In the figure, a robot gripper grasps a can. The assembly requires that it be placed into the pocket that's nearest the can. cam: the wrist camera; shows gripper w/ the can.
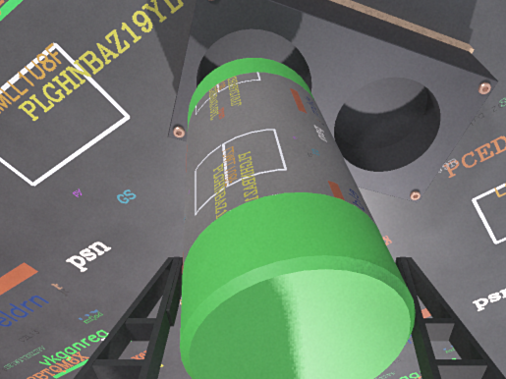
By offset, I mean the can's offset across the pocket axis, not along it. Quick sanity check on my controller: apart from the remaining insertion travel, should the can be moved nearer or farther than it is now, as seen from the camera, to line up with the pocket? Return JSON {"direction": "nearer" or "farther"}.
{"direction": "farther"}
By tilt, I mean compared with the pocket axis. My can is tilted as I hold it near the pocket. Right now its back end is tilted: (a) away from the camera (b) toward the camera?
b
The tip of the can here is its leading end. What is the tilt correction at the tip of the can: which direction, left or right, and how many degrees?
Right, 7°
